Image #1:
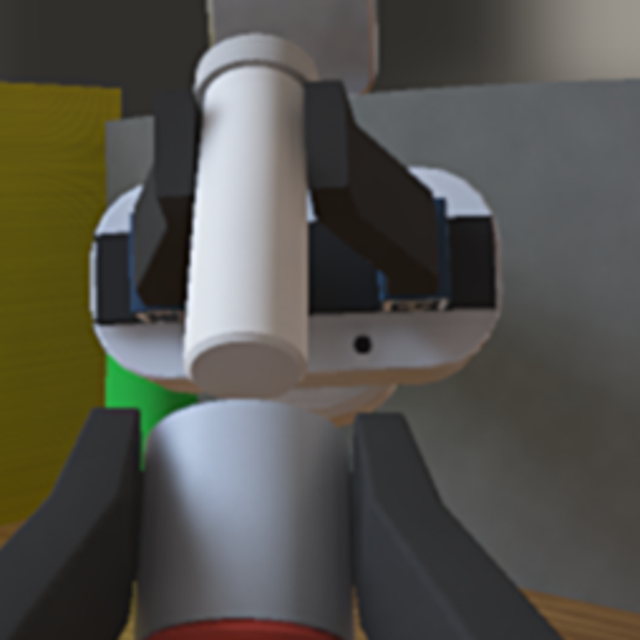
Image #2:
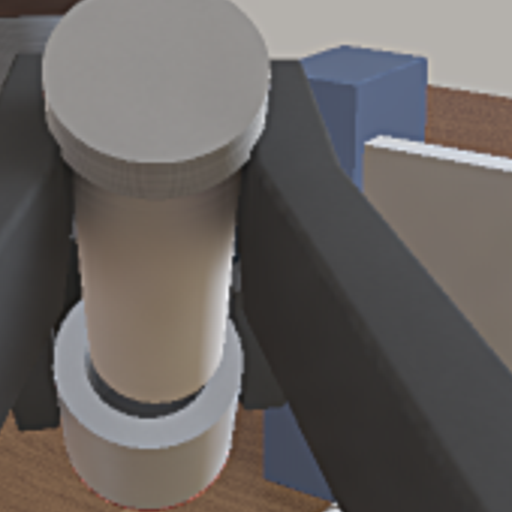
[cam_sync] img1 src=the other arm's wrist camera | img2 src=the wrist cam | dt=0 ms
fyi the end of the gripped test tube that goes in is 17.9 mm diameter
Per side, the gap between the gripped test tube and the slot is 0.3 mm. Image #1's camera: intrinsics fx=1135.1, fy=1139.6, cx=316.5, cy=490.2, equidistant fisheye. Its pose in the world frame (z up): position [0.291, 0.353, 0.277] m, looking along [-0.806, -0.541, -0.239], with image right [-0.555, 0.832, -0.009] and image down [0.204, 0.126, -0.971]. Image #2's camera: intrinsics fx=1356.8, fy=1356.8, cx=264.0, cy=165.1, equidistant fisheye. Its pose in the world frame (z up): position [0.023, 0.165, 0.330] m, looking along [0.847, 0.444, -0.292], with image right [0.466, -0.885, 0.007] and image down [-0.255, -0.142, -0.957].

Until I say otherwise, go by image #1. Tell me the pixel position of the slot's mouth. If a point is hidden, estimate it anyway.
[247, 453]
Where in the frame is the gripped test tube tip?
[245, 372]
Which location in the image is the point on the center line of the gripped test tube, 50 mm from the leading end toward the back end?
[255, 127]
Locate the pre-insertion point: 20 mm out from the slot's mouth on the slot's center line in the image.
[249, 331]
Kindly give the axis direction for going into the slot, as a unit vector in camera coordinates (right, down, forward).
[0.01, 0.89, -0.46]
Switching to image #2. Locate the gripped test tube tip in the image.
[156, 343]
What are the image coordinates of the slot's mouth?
[147, 359]
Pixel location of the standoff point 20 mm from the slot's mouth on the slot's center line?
[148, 298]
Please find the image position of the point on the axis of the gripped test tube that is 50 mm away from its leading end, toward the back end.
[155, 136]
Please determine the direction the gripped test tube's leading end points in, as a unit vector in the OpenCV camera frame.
[-0.07, 0.53, 0.84]
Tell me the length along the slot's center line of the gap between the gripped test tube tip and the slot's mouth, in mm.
16 mm
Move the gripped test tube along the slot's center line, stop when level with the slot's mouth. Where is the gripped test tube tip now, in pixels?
[155, 389]
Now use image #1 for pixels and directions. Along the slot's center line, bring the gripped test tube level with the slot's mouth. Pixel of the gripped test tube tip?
[242, 470]
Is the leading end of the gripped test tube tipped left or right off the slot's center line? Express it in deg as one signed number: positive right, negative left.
-1
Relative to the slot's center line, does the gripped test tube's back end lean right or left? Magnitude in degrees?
right, 1 deg
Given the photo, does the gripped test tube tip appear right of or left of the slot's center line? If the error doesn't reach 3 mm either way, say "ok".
ok
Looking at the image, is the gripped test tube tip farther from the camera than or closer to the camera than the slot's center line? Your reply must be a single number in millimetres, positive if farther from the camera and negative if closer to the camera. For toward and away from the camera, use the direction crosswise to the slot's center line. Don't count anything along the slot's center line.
5
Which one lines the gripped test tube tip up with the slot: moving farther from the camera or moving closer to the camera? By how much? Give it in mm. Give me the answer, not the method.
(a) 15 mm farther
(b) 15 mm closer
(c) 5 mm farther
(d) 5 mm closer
d
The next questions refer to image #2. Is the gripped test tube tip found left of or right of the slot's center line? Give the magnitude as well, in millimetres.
right, 1 mm
